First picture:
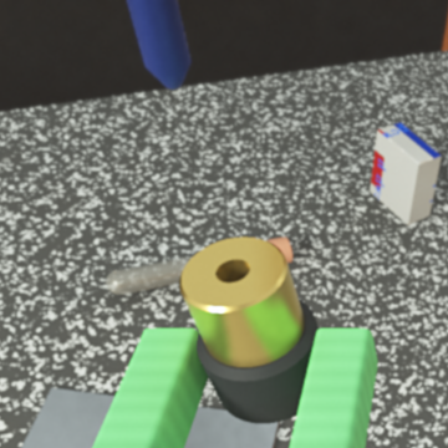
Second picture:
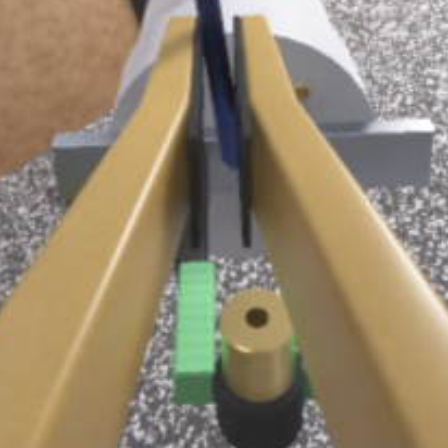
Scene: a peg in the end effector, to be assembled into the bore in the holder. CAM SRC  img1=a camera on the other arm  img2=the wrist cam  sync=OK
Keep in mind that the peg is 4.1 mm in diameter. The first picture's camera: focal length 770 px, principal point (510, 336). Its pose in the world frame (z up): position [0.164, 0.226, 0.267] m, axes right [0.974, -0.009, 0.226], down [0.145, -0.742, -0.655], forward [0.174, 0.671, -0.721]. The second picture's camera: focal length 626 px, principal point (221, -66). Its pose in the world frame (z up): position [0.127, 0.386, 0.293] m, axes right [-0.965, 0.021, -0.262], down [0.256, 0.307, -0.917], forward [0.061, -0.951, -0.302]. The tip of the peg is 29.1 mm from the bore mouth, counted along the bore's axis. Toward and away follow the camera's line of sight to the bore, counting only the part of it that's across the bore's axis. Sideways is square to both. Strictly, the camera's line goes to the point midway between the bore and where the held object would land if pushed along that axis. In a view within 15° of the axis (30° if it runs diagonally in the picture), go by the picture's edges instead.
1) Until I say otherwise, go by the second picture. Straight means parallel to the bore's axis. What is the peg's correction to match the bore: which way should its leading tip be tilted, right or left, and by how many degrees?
Left, 6.0 degrees

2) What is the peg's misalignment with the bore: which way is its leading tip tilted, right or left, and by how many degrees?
Right, 6.0 degrees

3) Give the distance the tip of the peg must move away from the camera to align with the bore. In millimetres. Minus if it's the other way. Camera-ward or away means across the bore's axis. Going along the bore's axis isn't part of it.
-3.7

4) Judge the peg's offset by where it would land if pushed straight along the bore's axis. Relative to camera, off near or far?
Far

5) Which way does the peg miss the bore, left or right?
left
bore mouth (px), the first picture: (232, 270)
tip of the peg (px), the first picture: (173, 85)
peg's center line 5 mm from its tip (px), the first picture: (161, 37)
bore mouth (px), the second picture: (257, 317)
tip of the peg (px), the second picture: (234, 168)
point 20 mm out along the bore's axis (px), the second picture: (254, 226)
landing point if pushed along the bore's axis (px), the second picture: (239, 300)
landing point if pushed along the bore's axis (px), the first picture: (250, 292)
